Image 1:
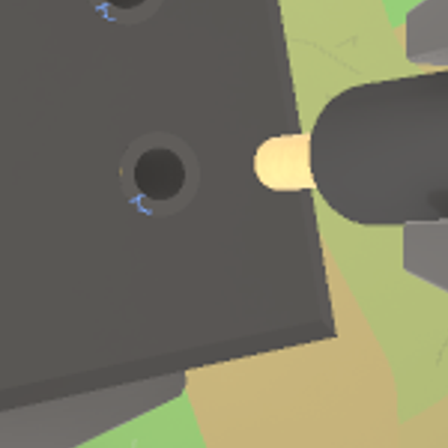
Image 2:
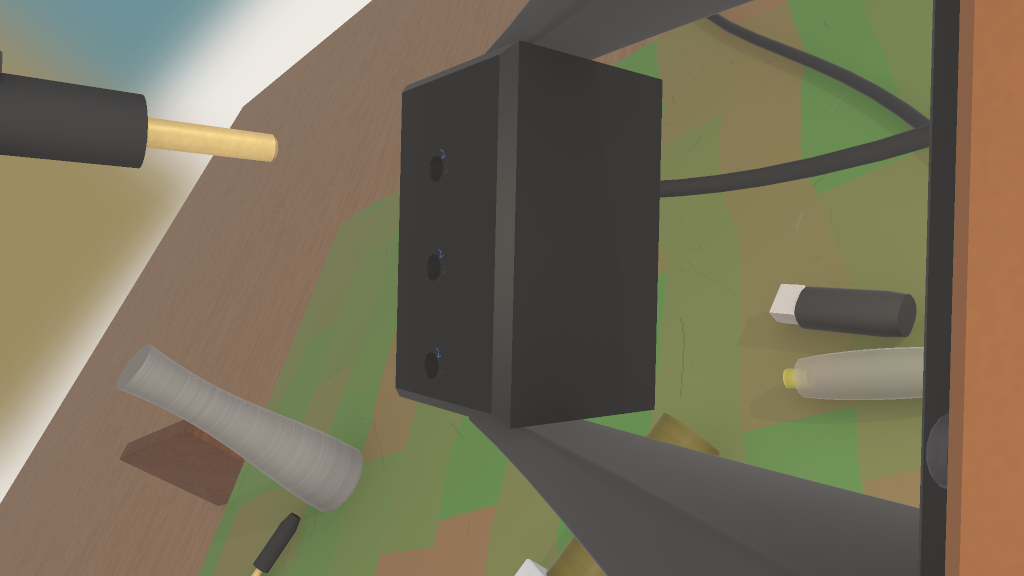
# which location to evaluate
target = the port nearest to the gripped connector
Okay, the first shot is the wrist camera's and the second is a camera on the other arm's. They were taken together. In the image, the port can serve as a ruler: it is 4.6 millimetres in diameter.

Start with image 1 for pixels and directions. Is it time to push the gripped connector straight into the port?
Yes. It's lined up and straight, so slide it straight in.
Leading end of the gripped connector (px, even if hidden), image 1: x=276, y=163
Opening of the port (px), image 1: x=159, y=174
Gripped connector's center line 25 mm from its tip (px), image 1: x=418, y=150
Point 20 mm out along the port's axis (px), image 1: x=241, y=167
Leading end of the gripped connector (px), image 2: x=274, y=148
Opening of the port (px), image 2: x=435, y=169
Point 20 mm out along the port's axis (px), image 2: x=324, y=154
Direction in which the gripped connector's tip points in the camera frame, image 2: [0.80, 0.01, 0.60]
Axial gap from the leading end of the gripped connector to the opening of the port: 0.0278 m
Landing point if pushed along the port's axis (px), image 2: x=436, y=169
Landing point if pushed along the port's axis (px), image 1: x=158, y=174
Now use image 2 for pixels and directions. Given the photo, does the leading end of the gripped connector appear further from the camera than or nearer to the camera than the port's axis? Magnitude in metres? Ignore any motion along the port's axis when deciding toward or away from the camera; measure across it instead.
Nearer, 0.0001 m
